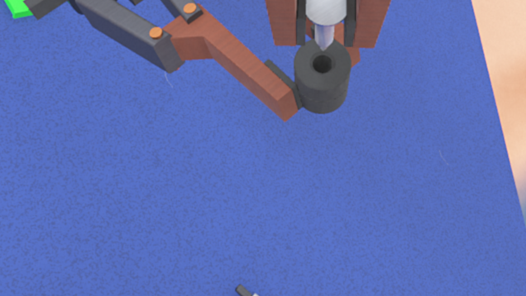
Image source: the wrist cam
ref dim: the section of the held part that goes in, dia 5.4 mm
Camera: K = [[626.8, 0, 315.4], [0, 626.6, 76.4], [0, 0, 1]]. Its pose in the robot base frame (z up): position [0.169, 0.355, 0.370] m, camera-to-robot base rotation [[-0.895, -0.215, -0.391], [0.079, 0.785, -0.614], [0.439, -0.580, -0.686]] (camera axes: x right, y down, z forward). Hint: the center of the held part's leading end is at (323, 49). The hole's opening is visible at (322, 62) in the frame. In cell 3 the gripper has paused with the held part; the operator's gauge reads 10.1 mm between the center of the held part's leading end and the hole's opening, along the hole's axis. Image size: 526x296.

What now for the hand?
It's lined up and straight, so slide it straight in.
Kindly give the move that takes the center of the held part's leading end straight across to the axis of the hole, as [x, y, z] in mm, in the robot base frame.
[0.0, 0.0, 0.0]
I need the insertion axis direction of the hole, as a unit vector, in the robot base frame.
[-0.43, -0.27, -0.86]
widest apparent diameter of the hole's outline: 20 px
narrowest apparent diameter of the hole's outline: 18 px
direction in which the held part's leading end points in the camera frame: [-0.02, 0.38, 0.92]
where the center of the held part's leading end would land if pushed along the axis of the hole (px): (322, 62)
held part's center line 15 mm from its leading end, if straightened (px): (324, 27)
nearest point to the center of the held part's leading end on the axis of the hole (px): (323, 49)
